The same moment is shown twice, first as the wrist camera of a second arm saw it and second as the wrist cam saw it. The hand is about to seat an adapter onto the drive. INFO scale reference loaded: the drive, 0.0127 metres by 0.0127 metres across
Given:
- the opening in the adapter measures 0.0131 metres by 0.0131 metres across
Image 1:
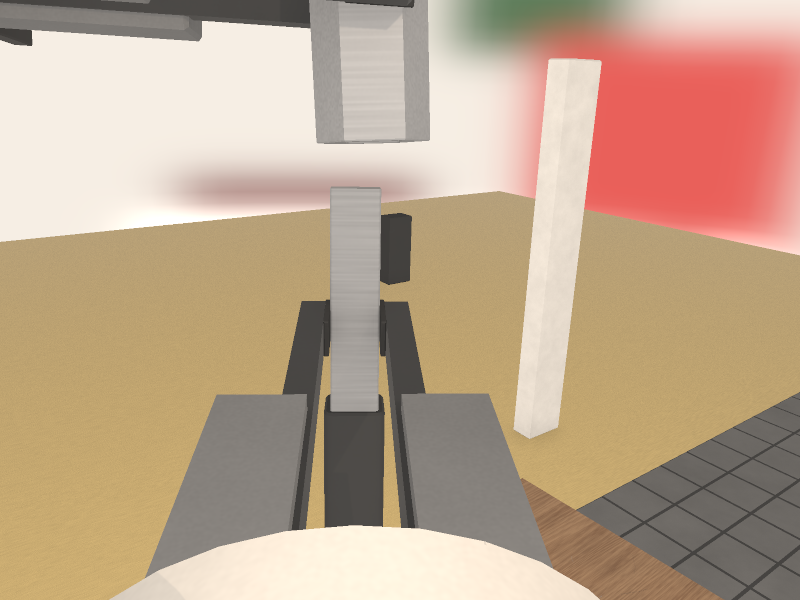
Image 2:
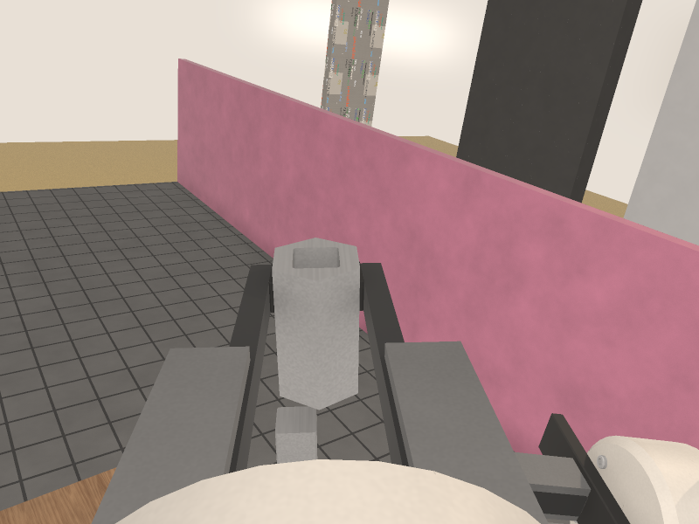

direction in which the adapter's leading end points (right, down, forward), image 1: [0.03, 0.98, 0.21]

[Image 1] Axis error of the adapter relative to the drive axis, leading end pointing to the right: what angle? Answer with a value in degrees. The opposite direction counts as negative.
3
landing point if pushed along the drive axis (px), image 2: (319, 410)
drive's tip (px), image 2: (296, 419)

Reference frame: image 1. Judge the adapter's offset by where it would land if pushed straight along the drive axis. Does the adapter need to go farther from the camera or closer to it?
Farther from the camera, by 7.2 mm.

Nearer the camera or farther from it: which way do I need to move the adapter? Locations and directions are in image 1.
Farther from it.
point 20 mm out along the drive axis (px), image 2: (294, 366)
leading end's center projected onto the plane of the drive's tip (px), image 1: (373, 189)
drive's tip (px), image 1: (355, 187)
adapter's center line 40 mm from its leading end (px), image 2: (316, 268)
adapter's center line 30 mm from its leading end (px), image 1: (369, 9)

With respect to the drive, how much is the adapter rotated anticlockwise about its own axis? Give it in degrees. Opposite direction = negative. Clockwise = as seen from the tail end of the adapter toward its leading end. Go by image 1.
0

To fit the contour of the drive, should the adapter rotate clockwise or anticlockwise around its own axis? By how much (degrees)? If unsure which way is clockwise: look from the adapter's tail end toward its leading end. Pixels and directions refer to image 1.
0 deg
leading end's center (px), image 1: (373, 142)
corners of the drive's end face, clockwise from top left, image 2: (277, 407), (316, 406), (316, 432), (274, 433)
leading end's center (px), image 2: (318, 381)
